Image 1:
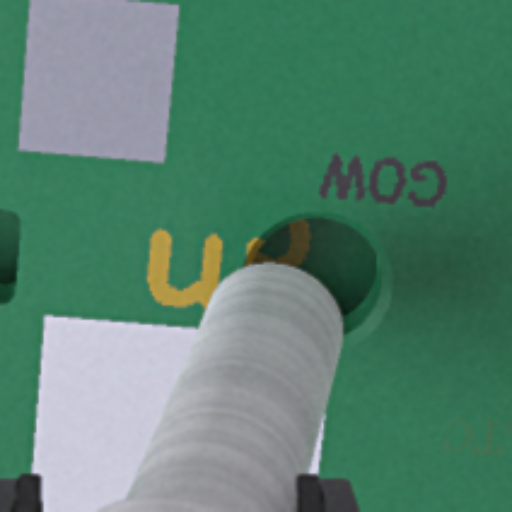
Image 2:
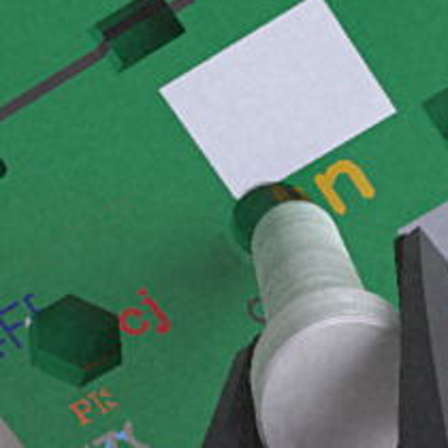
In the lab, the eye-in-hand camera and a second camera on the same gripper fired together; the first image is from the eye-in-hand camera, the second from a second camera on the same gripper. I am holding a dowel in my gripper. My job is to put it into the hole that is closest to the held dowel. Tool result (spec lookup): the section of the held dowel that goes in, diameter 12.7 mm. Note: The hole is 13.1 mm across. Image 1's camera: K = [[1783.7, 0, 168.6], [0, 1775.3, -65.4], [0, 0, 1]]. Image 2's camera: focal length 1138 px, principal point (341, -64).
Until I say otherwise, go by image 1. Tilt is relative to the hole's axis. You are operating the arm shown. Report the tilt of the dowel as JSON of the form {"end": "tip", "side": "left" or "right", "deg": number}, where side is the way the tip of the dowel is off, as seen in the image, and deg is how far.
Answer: {"end": "tip", "side": "right", "deg": 13}
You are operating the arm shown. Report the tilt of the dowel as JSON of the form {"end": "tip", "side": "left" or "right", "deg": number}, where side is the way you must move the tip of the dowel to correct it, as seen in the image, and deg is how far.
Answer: {"end": "tip", "side": "left", "deg": 13}
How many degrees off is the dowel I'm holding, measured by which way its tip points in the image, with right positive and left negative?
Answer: 13°
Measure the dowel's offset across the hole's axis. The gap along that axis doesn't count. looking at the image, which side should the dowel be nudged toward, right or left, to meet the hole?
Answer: right
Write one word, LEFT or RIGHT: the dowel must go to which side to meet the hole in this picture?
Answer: RIGHT
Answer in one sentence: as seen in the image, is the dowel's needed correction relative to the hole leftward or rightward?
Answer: Its needed correction is rightward.
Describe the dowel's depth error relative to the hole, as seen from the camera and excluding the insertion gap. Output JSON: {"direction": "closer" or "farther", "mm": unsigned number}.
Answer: {"direction": "closer", "mm": 1.2}
